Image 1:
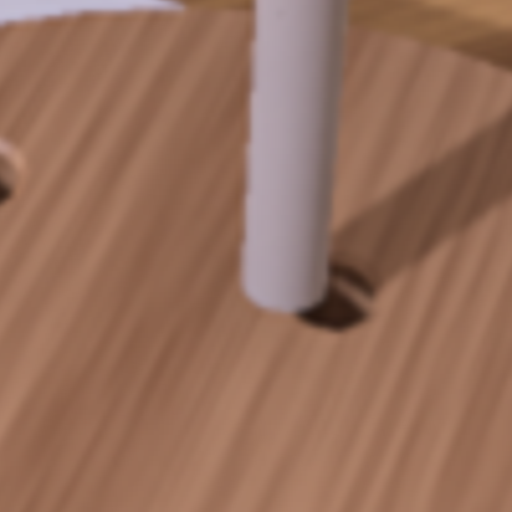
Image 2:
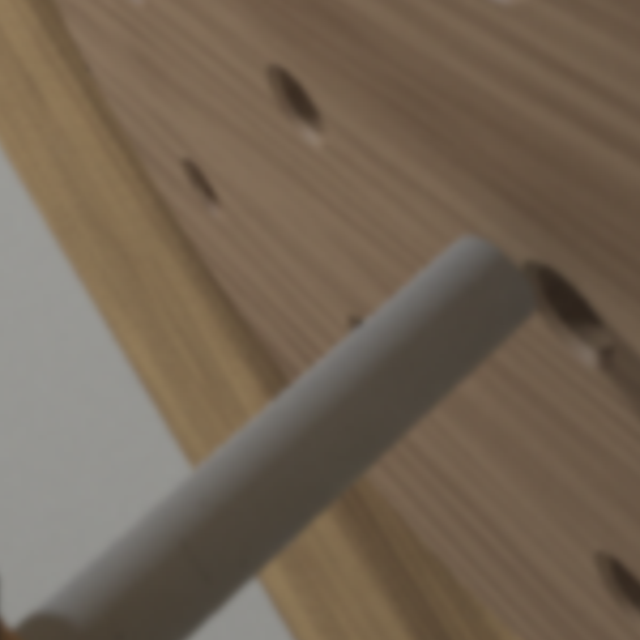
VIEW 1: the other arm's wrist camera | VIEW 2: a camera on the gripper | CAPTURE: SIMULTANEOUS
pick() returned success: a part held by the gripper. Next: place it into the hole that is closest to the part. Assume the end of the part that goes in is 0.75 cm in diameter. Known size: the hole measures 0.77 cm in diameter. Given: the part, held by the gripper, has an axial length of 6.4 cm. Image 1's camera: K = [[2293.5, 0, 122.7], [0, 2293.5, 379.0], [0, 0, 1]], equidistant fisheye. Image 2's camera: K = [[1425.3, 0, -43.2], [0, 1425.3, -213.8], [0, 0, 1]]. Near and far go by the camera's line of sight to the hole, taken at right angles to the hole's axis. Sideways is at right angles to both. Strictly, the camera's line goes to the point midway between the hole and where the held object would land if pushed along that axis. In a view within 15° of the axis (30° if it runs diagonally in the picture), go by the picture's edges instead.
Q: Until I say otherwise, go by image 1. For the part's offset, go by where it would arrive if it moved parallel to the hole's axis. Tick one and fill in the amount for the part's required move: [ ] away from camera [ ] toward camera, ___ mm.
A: Away from camera, 2.3 mm
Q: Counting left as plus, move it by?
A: -4.5 mm
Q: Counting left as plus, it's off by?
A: 4.5 mm
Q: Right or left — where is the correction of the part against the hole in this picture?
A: Right
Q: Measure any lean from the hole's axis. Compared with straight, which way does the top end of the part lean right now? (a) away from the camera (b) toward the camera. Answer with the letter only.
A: a
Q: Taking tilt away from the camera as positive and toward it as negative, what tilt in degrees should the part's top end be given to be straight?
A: -11.3°
